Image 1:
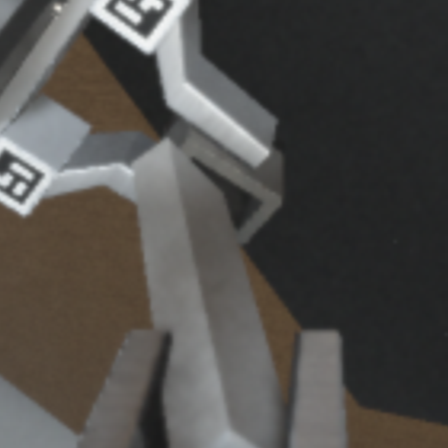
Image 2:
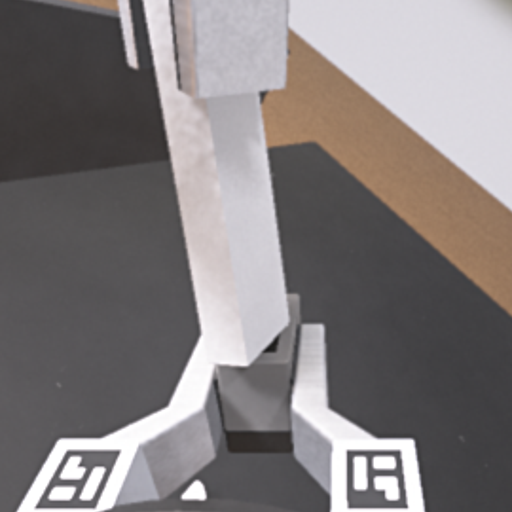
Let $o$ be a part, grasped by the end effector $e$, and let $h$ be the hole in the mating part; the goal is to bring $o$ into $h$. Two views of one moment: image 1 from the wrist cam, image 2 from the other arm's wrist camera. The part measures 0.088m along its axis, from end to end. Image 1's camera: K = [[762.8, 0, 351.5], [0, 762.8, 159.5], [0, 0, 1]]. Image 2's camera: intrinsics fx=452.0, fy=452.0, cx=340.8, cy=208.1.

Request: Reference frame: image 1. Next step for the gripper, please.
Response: Tilt the part's back end 13.1 degrees left, pivoting on its tip. Roll it 17.9 degrees counterclockwise, as seen from its back end. Move the part 0.0102 m right and 0.0055 m away from the camera. Then slide it straight in.

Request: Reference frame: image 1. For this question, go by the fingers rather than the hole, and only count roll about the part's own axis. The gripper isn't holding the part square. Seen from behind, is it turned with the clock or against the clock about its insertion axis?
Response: It's turned against the clock.
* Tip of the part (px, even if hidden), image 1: (178, 176)
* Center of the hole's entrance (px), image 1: (216, 195)
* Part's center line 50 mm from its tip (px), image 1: (208, 315)
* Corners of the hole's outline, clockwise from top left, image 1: (192, 157), (264, 203), (239, 230), (167, 187)
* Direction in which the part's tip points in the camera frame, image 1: [-0.30, -0.53, 0.79]
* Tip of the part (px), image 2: (252, 343)
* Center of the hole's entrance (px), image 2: (261, 323)
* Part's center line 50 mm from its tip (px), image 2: (221, 147)
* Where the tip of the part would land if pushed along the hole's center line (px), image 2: (252, 351)
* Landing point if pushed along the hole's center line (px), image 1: (179, 171)

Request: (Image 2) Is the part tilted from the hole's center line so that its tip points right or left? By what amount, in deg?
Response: Right, 3.1 degrees

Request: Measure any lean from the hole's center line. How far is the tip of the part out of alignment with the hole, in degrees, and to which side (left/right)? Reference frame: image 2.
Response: 3.1 degrees, right
